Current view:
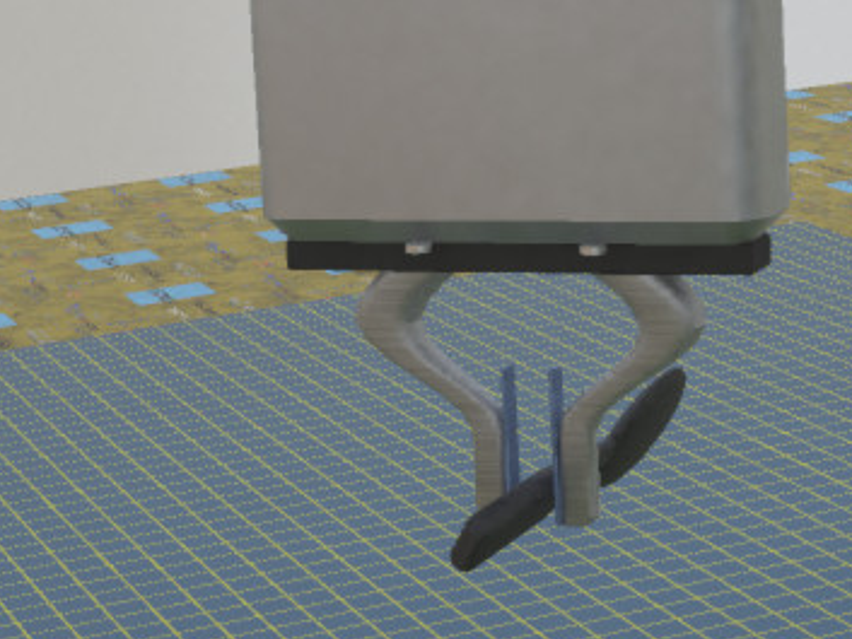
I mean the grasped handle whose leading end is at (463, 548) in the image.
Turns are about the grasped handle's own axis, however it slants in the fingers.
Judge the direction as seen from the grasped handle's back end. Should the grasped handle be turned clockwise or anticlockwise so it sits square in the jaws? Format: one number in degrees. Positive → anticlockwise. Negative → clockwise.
-31.0
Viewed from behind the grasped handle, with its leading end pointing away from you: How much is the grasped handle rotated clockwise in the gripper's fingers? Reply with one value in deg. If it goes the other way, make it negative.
-31.0
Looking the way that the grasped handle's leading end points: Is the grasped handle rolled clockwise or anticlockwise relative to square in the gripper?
Anticlockwise
